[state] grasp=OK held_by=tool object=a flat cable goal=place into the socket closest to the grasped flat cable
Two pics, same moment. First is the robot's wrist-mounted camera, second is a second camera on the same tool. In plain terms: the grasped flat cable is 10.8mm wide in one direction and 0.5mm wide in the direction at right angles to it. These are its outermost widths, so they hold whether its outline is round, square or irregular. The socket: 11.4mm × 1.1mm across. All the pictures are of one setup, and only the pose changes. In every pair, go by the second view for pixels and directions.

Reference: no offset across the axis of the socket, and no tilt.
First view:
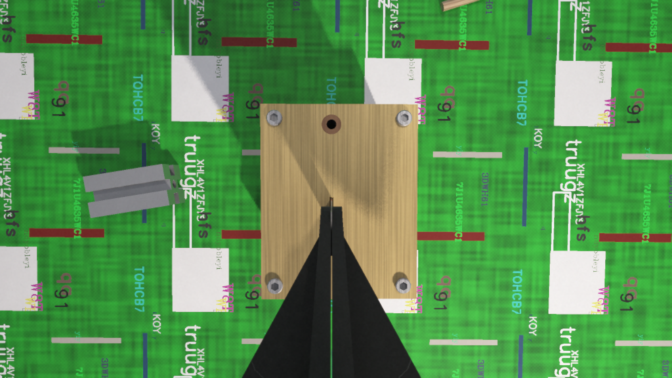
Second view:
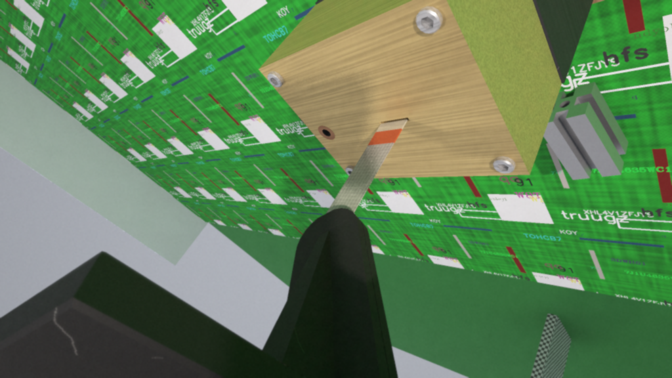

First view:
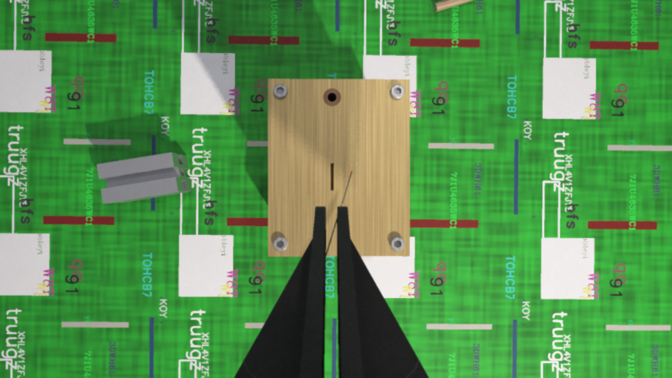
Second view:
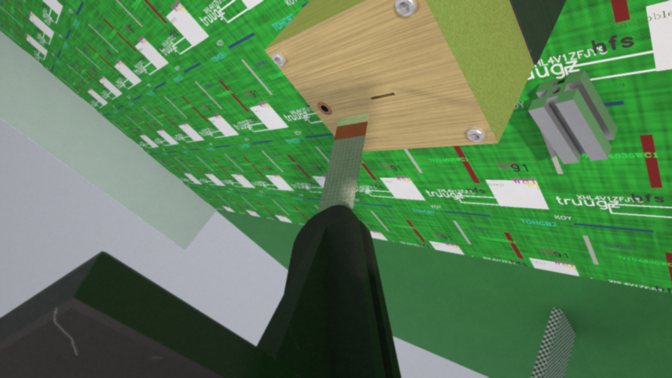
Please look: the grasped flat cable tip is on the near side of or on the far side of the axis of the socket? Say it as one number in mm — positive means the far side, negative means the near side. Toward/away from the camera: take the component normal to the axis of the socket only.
-5.2
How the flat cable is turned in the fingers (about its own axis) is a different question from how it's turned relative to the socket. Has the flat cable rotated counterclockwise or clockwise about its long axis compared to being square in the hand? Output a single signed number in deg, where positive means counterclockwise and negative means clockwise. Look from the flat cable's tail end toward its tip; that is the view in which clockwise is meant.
-15

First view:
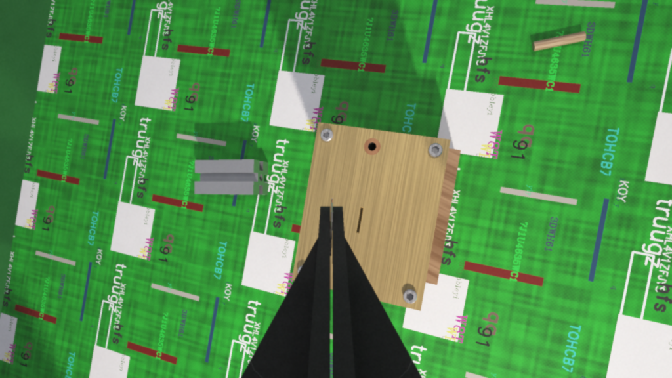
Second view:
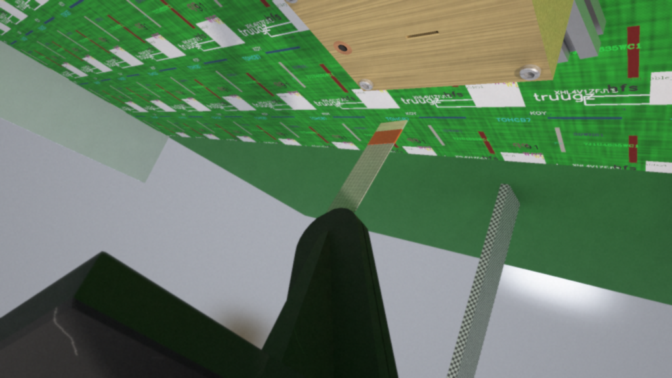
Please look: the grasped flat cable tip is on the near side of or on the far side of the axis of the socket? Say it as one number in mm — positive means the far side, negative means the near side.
7.2
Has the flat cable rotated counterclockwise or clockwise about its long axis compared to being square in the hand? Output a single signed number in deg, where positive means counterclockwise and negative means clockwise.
-2

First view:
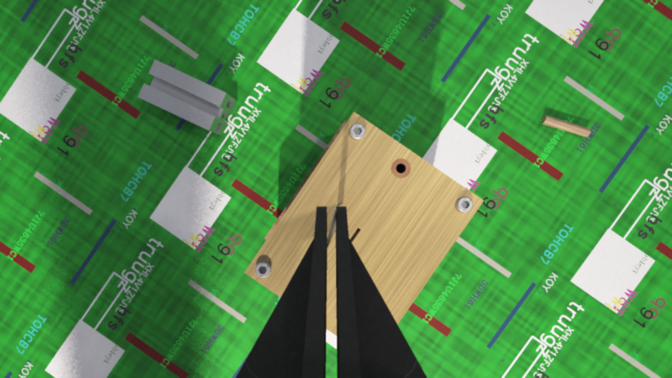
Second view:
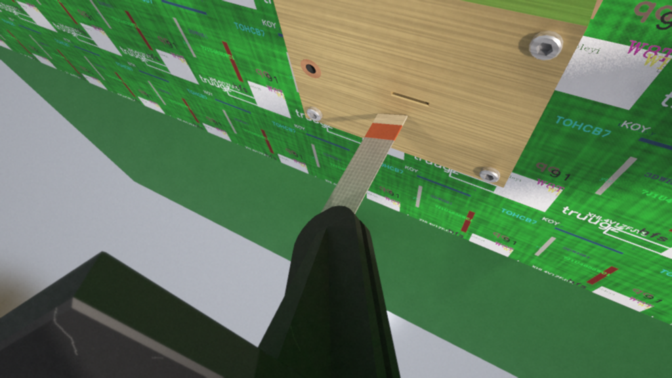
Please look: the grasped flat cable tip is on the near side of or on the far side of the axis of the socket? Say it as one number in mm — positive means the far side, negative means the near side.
10.4
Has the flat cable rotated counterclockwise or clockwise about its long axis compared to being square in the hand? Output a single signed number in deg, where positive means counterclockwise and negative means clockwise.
-14

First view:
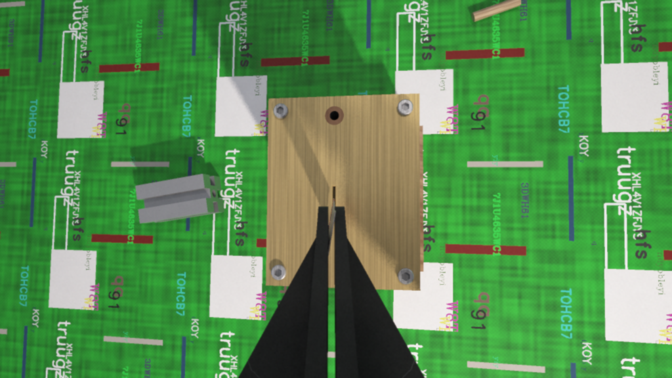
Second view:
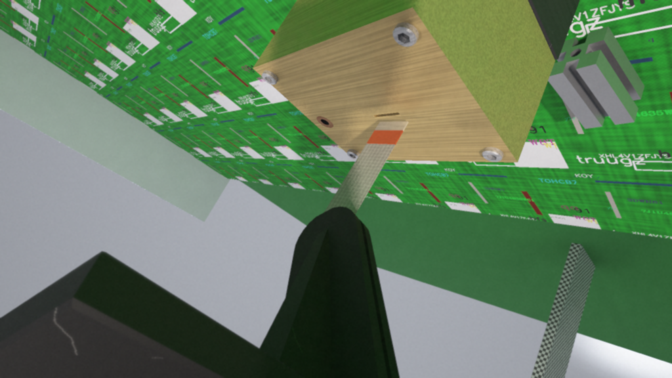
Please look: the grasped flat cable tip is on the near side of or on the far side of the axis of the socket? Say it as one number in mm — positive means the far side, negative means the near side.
-3.3
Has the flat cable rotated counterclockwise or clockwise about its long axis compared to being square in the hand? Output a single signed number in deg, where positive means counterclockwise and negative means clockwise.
-9

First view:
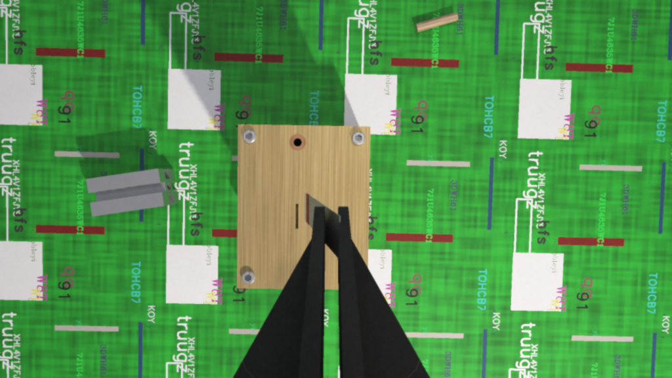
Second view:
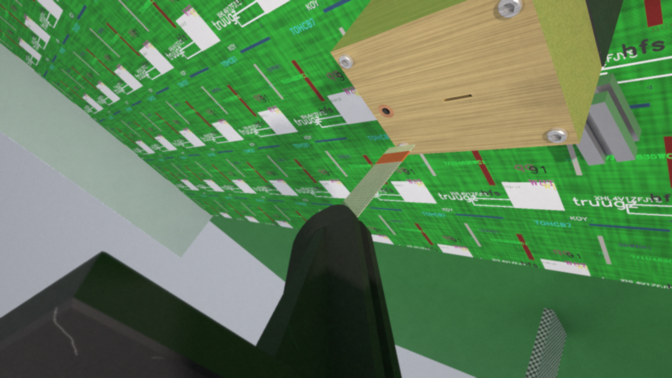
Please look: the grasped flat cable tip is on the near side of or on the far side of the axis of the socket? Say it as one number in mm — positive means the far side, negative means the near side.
1.1
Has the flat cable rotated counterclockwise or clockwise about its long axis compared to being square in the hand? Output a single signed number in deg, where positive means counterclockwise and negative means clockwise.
0
